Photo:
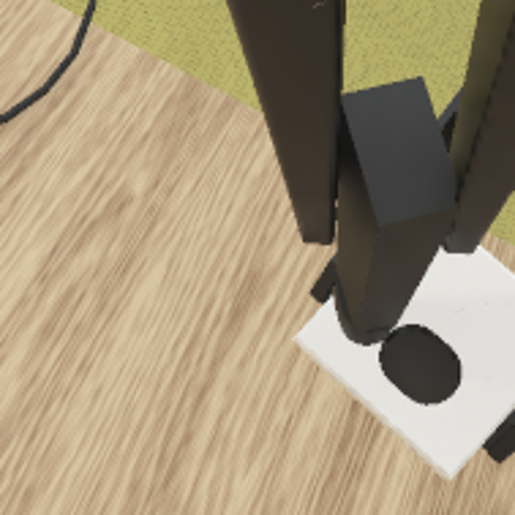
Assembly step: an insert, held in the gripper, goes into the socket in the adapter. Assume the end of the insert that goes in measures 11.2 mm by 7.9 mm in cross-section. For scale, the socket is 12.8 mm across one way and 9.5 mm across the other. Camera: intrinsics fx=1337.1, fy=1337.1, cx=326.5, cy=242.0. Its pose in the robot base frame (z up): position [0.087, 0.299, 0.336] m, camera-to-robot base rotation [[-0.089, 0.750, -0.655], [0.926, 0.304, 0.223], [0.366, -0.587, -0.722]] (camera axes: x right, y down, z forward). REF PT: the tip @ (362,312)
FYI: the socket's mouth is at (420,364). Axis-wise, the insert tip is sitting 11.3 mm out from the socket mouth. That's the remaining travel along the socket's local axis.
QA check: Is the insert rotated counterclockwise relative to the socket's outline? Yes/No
No

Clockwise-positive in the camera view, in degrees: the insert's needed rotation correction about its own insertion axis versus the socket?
-33°

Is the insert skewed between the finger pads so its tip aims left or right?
left

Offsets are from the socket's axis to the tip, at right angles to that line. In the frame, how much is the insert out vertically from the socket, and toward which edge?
6.7 mm, toward the top edge

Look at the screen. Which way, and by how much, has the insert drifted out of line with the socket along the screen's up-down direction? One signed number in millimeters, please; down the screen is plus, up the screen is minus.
-6.7 mm

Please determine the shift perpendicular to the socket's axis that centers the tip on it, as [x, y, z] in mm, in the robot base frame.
[5.1, 9.7, 0.5]

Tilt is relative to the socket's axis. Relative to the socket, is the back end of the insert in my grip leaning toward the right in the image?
Yes

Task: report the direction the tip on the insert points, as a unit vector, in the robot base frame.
[-0.36, 0.27, -0.89]

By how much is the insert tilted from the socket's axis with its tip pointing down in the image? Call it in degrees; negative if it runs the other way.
9

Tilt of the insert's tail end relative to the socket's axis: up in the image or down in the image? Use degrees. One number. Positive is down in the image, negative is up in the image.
-9

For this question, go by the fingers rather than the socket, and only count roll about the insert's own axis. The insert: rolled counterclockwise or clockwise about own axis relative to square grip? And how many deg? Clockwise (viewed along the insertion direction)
counterclockwise, 19 deg
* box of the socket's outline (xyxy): [381, 326, 459, 402]
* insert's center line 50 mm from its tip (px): (392,185)
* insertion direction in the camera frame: [0.04, 0.18, 0.98]
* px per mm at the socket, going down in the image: 6.5
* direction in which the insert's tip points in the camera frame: [-0.04, 0.33, 0.94]
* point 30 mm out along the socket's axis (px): (426,344)
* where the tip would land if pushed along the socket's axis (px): (363,321)
